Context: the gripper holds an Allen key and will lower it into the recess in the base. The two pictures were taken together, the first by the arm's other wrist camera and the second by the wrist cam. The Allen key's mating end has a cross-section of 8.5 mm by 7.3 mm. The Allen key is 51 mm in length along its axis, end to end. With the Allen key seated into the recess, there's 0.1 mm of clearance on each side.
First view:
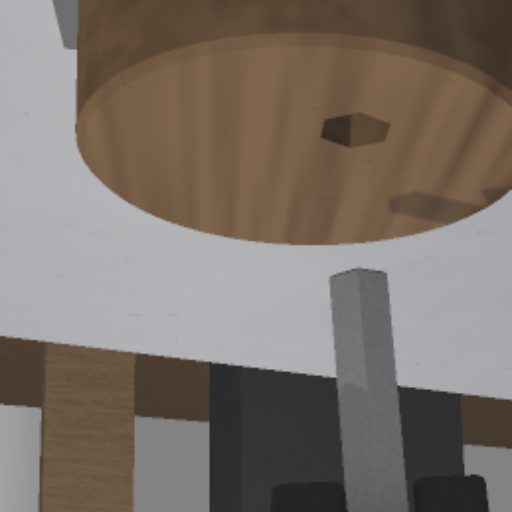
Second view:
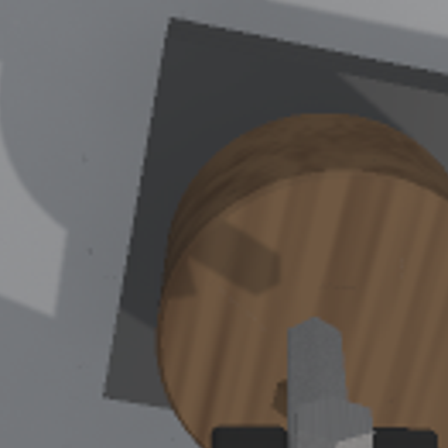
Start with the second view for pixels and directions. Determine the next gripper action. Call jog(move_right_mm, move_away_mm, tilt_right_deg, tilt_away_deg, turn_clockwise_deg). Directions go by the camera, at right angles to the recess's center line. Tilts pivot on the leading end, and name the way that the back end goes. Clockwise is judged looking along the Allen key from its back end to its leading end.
jog(-3.4, 15.5, 3, -2, 10)
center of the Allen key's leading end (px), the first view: (358, 278)
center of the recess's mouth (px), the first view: (355, 130)
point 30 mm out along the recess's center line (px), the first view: (363, 382)
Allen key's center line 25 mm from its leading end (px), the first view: (374, 468)
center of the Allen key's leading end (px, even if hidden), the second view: (313, 341)
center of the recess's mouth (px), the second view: (298, 398)
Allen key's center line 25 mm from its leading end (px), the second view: (318, 438)
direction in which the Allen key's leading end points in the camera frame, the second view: [0.04, -0.45, 0.89]
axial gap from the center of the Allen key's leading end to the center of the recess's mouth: 12 mm
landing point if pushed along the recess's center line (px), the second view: (307, 305)
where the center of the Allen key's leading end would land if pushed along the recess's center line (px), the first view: (355, 188)
